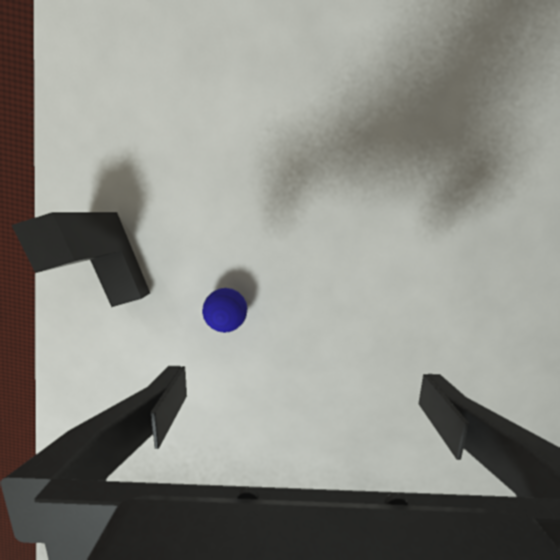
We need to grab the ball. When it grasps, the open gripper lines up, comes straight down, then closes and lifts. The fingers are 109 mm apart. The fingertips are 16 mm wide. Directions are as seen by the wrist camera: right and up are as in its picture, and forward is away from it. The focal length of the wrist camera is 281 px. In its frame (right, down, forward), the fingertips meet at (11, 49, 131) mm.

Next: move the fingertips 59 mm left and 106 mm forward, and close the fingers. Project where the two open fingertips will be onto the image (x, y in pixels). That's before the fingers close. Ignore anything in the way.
(158, 335) and (286, 339)

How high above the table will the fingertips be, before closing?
20 mm

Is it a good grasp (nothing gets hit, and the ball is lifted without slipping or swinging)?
No.

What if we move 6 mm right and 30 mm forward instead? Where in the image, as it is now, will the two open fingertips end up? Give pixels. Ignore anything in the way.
(213, 362) and (403, 368)

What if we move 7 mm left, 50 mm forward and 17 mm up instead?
(201, 327) and (369, 332)

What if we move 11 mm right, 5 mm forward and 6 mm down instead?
(213, 391) and (439, 398)

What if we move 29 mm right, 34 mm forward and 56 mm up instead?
(255, 265) and (441, 270)
